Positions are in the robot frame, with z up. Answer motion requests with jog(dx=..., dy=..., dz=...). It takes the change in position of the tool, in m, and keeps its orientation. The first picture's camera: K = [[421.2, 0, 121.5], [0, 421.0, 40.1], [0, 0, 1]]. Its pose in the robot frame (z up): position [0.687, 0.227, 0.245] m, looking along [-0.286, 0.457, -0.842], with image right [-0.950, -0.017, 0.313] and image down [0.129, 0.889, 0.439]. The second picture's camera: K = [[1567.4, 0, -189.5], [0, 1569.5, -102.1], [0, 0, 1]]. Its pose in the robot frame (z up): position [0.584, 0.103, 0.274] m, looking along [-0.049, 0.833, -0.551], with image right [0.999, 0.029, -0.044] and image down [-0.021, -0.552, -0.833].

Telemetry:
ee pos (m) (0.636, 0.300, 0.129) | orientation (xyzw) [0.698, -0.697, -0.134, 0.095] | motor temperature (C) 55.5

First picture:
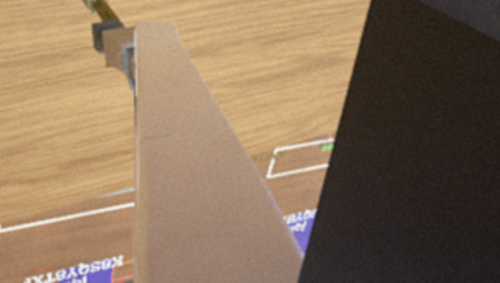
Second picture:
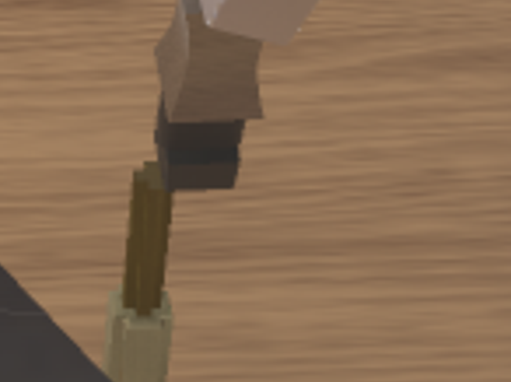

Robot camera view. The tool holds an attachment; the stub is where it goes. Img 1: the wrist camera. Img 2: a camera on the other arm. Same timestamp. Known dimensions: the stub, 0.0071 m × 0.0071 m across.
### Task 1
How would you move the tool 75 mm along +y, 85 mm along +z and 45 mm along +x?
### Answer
jog(dx=0.045, dy=0.075, dz=0.085)
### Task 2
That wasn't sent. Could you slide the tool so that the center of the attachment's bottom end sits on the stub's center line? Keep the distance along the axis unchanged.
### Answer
jog(dx=-0.007, dy=0.000, dz=0.000)
